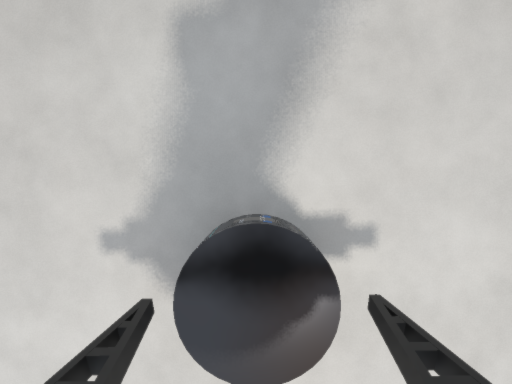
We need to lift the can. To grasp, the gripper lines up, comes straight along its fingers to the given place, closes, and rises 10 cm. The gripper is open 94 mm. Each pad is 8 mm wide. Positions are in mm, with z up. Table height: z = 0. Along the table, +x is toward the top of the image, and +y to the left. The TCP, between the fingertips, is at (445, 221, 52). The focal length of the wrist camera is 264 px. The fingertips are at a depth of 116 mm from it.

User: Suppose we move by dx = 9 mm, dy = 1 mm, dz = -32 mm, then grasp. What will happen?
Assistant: It's held firmly, and lifts cleanly.

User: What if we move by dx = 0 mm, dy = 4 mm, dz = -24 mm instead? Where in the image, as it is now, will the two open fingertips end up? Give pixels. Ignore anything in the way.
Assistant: (163, 283) and (341, 280)

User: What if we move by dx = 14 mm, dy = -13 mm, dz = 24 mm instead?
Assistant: (161, 299) and (436, 294)

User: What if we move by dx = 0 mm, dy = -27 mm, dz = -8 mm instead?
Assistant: (217, 297) and (418, 293)

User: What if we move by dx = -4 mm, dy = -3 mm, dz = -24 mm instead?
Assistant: (176, 291) and (354, 288)
